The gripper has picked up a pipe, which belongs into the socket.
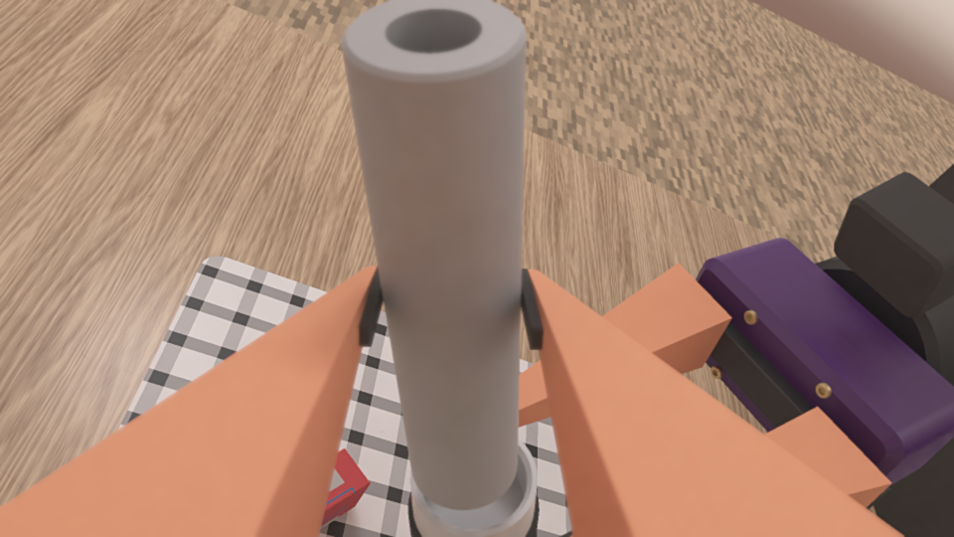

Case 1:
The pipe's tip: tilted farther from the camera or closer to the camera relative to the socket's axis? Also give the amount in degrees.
Closer, 1 degree
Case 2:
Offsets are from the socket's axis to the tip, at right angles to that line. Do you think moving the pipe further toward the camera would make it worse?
Yes
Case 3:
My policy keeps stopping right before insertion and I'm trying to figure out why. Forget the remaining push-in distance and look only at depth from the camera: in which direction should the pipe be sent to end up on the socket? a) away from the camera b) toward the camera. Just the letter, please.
a
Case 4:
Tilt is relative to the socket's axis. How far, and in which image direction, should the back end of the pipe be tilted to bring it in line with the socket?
2° to the right
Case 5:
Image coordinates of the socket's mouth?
(473, 475)
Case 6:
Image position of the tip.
(464, 460)
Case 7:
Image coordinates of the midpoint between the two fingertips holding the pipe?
(452, 275)
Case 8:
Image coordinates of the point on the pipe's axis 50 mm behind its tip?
(454, 327)
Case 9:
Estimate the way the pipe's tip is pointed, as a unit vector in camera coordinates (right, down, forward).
[0.03, 0.72, 0.69]
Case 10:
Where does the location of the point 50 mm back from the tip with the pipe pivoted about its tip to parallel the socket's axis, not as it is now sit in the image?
(463, 329)
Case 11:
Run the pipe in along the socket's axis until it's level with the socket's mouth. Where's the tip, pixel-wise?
(464, 484)
